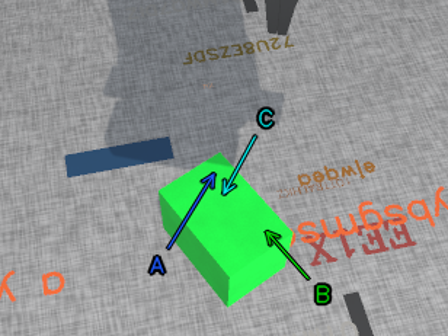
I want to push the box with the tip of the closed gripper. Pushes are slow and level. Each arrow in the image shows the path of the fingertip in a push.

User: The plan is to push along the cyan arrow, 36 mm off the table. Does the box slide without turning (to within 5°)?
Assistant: No
